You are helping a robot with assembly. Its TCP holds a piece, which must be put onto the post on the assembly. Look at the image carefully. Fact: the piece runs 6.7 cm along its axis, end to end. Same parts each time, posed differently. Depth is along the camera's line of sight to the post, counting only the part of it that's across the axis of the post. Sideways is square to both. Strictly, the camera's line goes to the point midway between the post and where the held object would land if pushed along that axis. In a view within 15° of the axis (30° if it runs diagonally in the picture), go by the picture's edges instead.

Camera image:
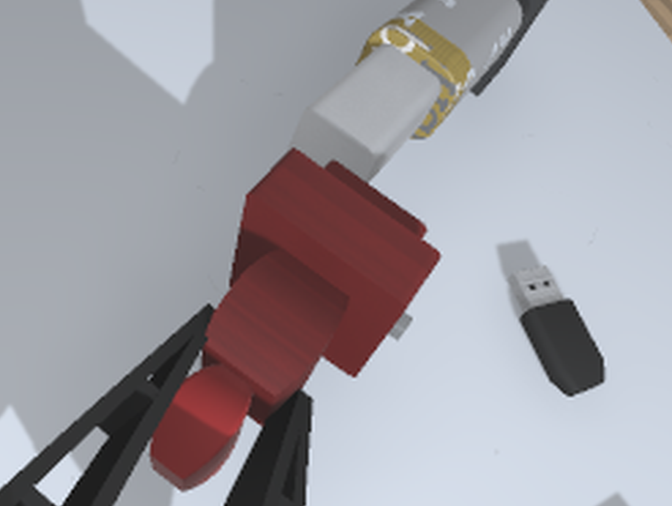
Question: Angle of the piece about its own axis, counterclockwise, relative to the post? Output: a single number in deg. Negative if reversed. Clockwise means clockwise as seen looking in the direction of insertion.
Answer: 1
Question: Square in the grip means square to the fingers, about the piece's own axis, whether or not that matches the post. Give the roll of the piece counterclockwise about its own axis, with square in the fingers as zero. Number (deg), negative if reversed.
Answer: 19

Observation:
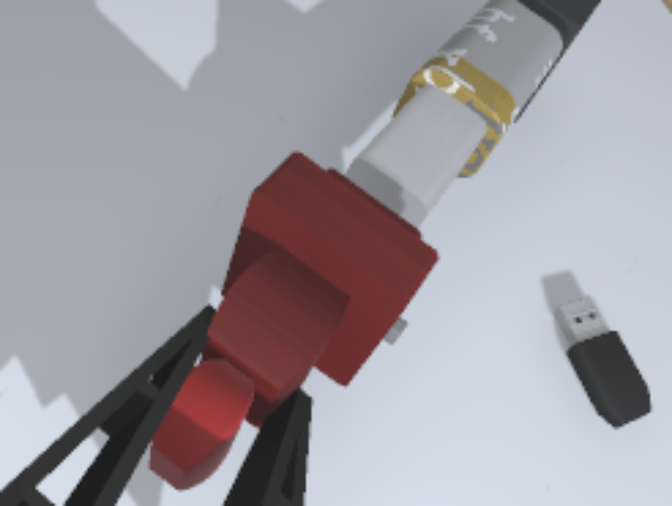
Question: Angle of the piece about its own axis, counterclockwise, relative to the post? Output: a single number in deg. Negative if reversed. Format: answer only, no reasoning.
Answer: 0
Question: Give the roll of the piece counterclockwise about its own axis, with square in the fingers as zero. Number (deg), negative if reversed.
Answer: 19
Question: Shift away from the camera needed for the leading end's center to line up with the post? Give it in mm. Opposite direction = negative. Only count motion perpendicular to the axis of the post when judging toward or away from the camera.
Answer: -0.3

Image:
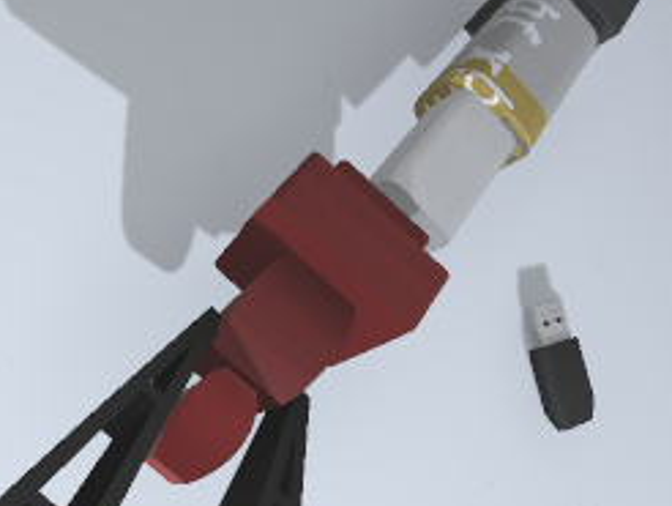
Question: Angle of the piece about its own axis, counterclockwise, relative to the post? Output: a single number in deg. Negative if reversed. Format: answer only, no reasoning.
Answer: 6
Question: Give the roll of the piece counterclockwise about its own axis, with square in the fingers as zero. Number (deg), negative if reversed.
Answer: 6
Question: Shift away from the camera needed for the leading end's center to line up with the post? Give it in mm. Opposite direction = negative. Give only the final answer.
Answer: 1.3

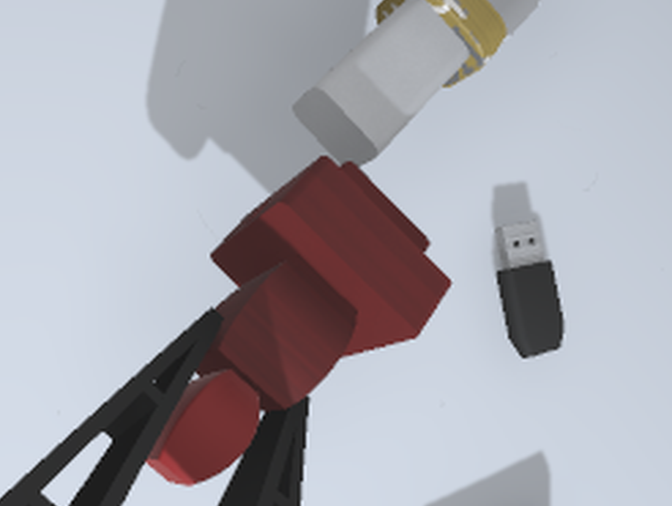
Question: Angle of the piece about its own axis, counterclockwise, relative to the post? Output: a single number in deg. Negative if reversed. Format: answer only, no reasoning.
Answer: 1
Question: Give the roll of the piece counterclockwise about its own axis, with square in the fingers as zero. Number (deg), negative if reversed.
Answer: 1
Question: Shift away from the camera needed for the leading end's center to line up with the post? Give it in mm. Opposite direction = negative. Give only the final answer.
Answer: -1.5

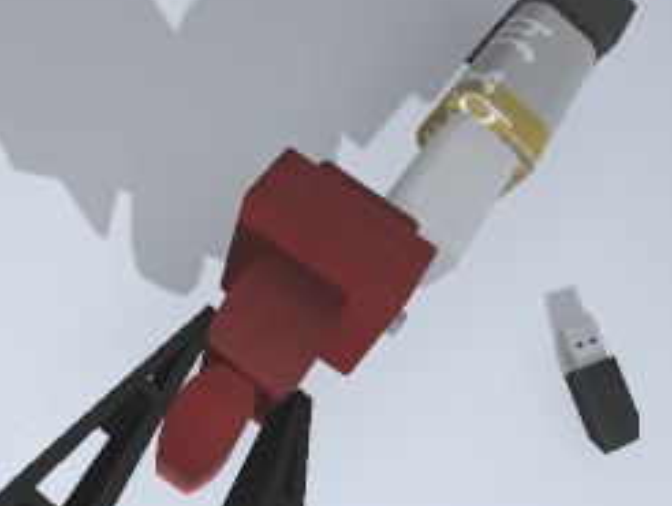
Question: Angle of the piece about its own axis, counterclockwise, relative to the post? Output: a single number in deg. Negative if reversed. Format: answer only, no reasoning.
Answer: 9
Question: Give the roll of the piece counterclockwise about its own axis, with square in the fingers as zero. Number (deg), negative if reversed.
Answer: 18
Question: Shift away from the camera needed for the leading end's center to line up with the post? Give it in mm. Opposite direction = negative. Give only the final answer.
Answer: 0.2

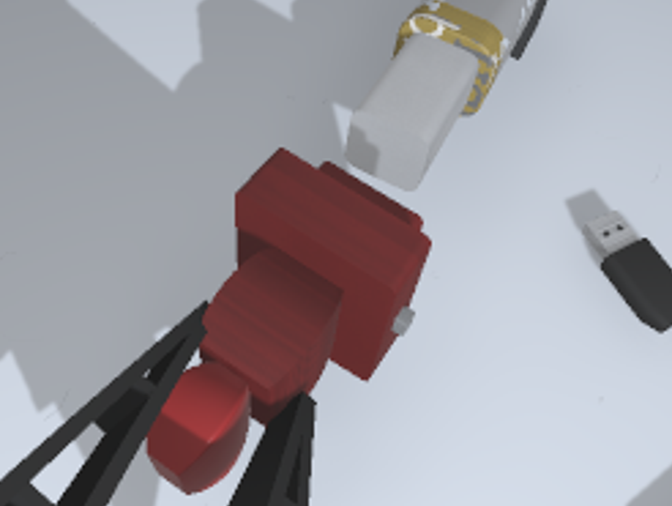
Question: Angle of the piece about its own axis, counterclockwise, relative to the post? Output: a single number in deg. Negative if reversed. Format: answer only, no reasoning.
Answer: -1
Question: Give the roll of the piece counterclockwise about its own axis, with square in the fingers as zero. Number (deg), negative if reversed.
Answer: 27
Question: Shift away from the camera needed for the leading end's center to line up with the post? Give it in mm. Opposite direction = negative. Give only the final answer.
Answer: 3.2

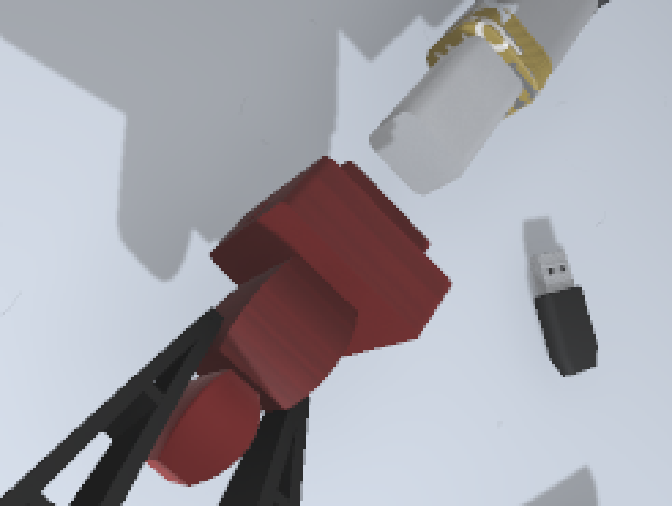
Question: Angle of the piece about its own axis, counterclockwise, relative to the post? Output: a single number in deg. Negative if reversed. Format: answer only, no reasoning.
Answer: 0
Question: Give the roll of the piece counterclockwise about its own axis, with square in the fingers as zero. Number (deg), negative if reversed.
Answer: 0
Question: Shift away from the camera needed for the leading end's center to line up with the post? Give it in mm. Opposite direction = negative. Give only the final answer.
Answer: 0.0

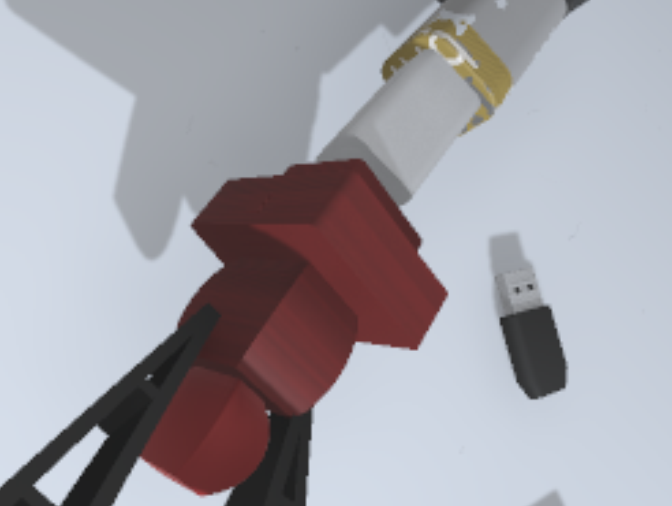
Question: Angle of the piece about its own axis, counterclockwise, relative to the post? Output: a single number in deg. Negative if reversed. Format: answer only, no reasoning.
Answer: -19
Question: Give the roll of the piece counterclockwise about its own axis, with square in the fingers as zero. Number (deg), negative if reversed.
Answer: -19
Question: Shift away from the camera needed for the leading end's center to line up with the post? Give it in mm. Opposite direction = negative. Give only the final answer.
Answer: 3.4
